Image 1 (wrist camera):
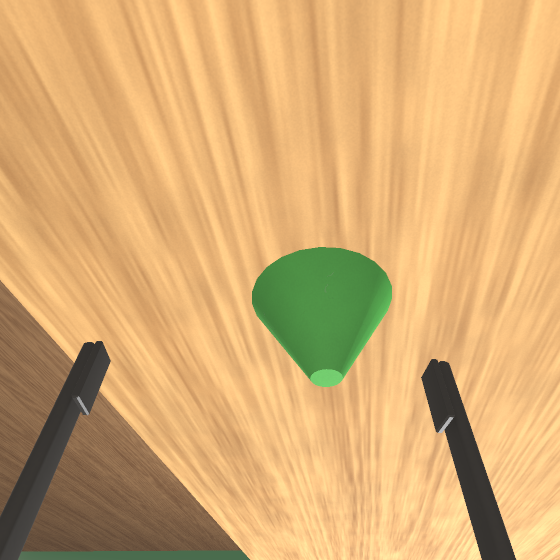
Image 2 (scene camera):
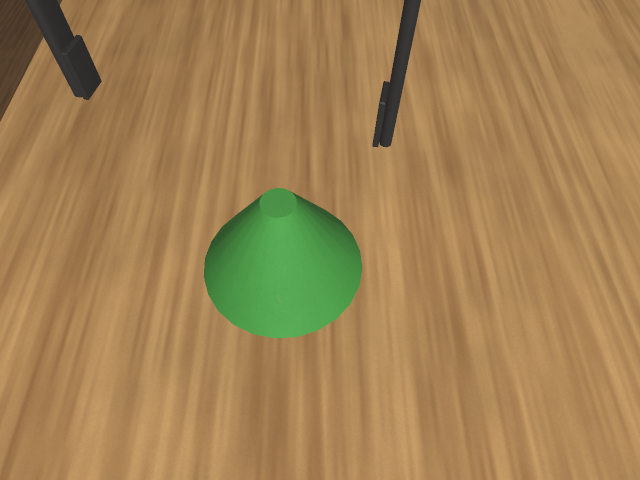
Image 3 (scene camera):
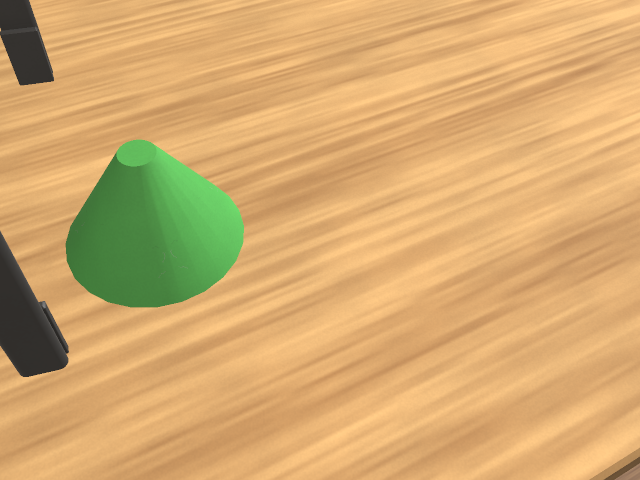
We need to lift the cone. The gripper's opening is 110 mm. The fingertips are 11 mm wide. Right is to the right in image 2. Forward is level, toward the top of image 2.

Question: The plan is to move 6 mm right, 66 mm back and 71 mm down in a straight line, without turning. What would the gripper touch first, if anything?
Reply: The table
